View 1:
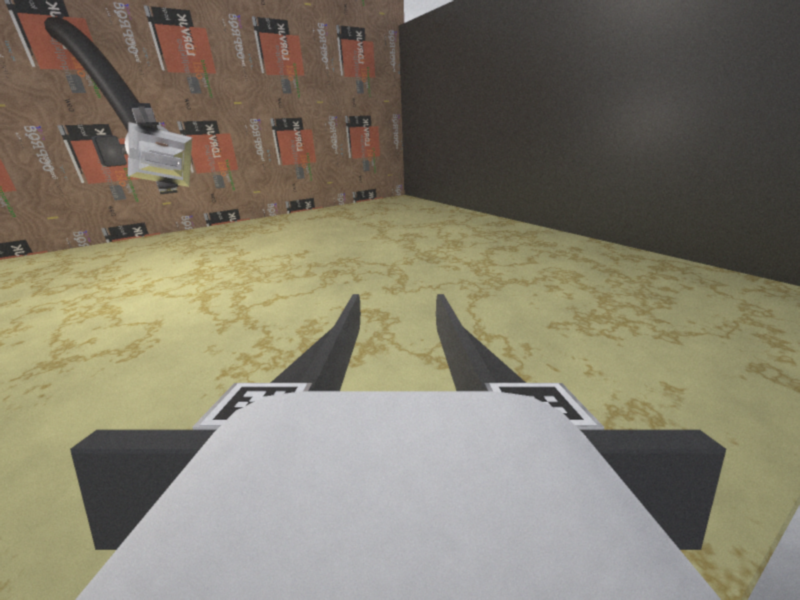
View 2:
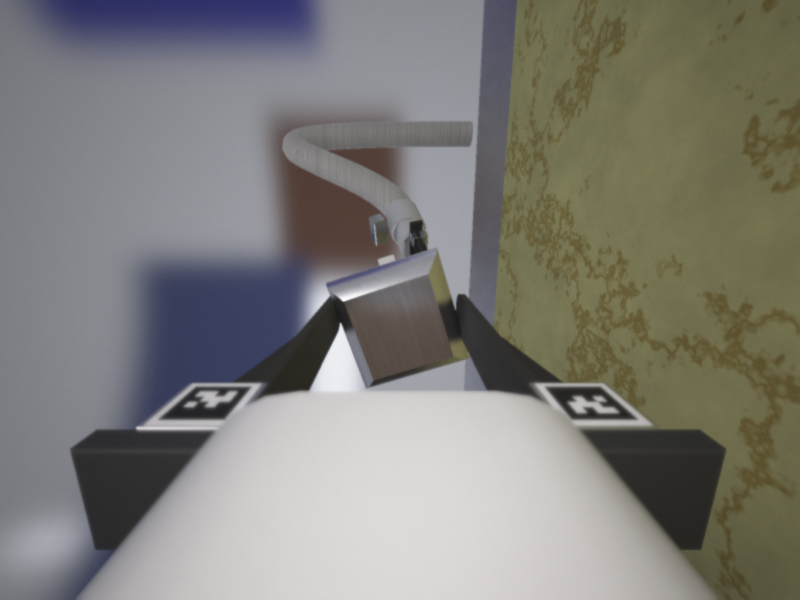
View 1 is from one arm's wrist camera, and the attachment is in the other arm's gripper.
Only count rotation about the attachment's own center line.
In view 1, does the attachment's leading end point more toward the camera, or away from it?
toward

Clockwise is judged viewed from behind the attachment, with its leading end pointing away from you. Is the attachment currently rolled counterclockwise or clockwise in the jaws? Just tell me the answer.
counterclockwise

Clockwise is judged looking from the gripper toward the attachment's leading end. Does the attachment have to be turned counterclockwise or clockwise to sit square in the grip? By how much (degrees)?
clockwise, 18°

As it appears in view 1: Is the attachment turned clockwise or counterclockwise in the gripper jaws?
clockwise
